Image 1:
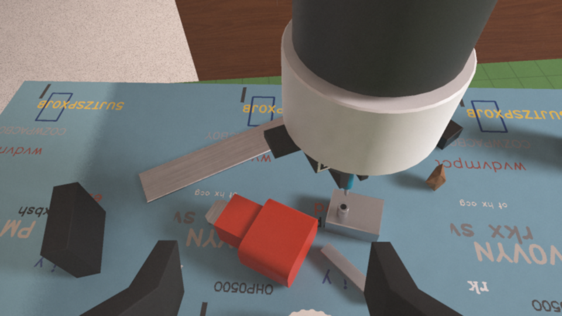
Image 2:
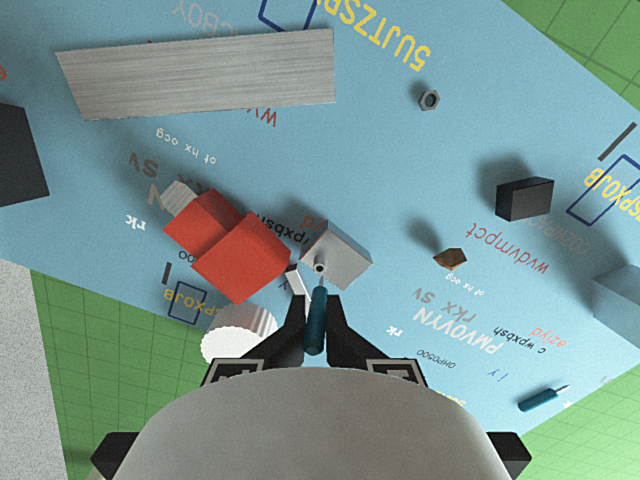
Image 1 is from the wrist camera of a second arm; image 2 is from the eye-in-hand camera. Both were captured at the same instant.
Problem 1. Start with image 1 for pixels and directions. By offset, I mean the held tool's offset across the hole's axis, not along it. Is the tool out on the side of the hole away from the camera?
Yes

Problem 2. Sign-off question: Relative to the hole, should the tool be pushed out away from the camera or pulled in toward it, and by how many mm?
In toward the camera, 2.9 mm
